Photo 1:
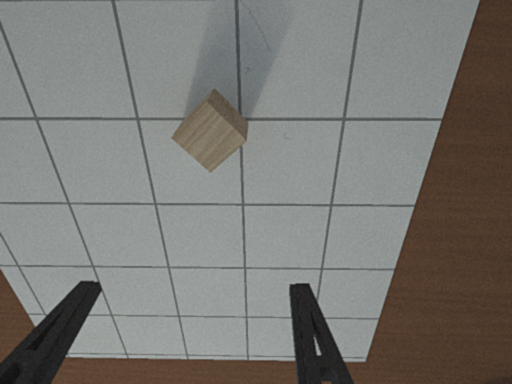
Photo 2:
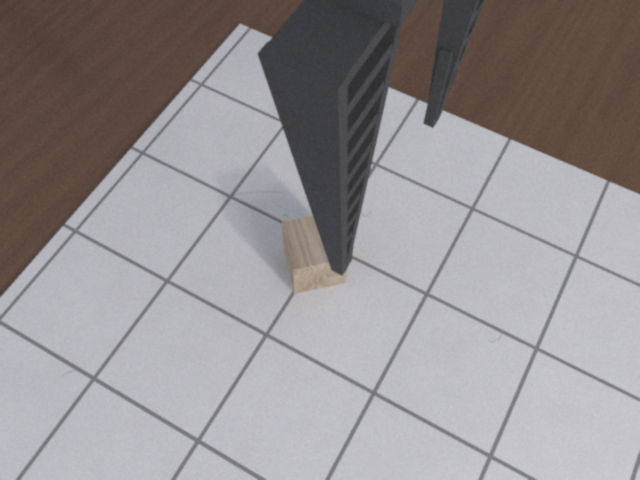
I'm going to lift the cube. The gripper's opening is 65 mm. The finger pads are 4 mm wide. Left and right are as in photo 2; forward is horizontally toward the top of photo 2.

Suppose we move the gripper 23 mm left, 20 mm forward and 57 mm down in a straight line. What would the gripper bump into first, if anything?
Nothing
